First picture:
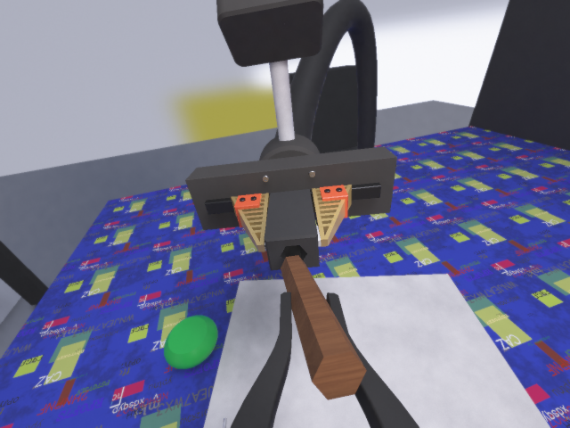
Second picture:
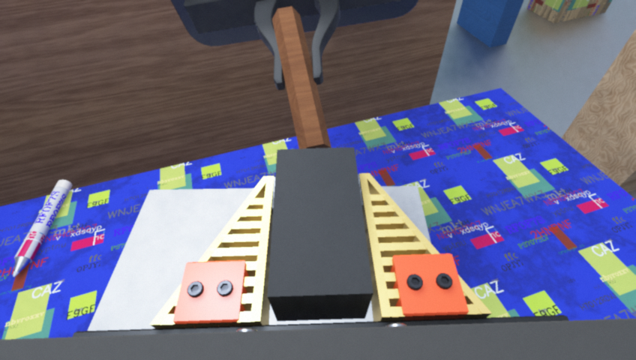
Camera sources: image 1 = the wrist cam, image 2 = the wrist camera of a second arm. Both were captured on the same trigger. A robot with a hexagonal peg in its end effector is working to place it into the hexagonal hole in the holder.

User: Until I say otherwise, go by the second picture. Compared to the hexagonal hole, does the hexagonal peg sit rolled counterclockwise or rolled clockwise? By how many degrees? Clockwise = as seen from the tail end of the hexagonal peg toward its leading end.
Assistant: 2° clockwise
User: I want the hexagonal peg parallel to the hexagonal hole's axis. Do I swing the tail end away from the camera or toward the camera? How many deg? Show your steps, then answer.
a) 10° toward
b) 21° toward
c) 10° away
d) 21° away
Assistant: Leading end at (315, 150)
50 mm back along its center line: (293, 48)
If it were straight, that would be at (313, 77)
The difference has a component of 34.4 px toward the camera
At about 1.89 px/mm, that's 34.4 / 1.89 = 18.2 mm
Its tail end leans asin(18.2 / 50) = 21° that way, so its leading end points away from the camera
Final answer: d
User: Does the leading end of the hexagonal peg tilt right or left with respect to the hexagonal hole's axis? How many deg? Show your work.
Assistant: Leading end at (315, 150)
50 mm back along its center line: (293, 48)
If it were straight, that would be at (313, 77)
The difference has a component of 18.5 px left
At about 2.11 px/mm, that's 18.5 / 2.11 = 8.8 mm
Its tail end leans asin(8.8 / 50) = 10° that way, so its leading end points right
Final answer: 10° right
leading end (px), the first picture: (293, 266)
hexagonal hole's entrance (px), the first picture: (293, 255)
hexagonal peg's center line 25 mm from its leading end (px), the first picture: (302, 289)
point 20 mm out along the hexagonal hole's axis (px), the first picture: (294, 283)
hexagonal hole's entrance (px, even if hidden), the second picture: (315, 167)
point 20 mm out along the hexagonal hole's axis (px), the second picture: (314, 131)
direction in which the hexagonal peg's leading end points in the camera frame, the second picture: [0.21, 0.94, -0.28]
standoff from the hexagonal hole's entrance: 8.7 mm
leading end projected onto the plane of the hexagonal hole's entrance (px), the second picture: (316, 167)
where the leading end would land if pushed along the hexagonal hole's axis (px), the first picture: (292, 255)
